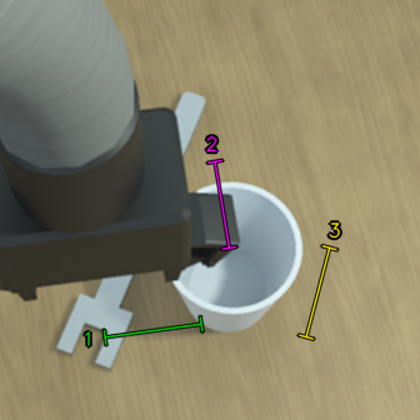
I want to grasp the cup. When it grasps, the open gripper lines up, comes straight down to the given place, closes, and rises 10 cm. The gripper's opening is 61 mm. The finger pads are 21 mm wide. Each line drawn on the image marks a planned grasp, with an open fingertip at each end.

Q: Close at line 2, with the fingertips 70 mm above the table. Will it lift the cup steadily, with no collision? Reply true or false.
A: true
